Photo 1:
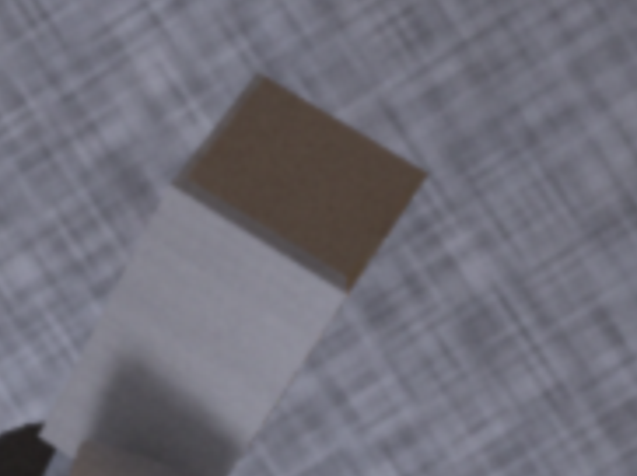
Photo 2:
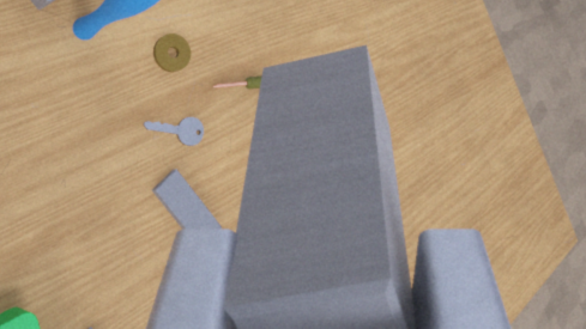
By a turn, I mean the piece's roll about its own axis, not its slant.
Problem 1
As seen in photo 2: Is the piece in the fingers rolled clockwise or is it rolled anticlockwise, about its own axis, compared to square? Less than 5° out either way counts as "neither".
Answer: anticlockwise
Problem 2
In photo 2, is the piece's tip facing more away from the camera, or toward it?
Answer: away
